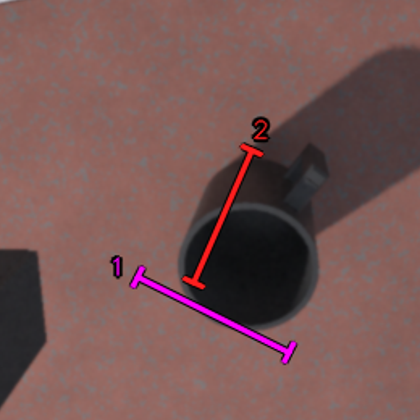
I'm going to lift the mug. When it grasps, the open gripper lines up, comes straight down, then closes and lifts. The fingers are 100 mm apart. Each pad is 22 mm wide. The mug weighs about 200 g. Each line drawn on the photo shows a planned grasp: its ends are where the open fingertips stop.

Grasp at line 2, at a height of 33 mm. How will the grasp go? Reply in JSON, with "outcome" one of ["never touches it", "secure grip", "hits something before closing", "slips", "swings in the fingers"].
{"outcome": "secure grip"}
